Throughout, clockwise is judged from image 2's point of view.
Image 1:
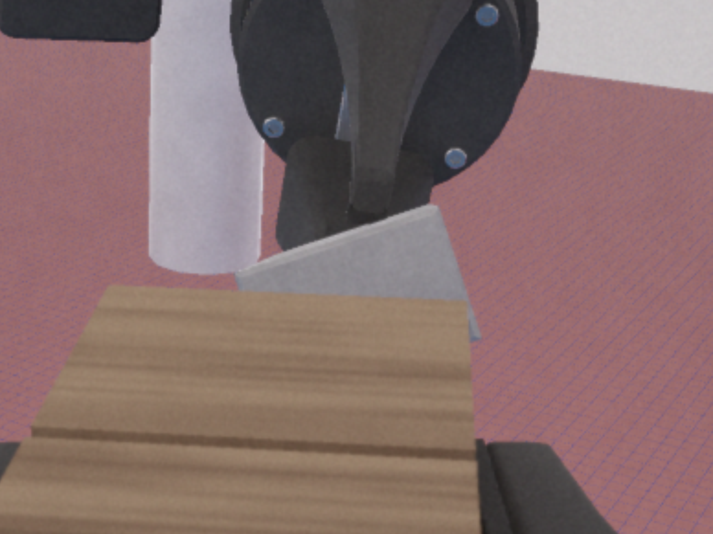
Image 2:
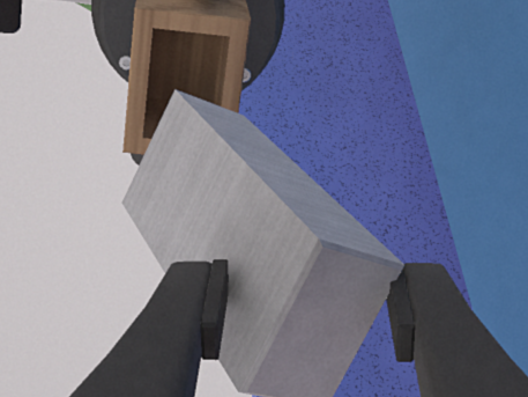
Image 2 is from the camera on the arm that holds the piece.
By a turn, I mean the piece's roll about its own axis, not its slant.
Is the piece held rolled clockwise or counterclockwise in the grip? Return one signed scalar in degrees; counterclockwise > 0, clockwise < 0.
-30
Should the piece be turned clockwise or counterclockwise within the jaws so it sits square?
counterclockwise
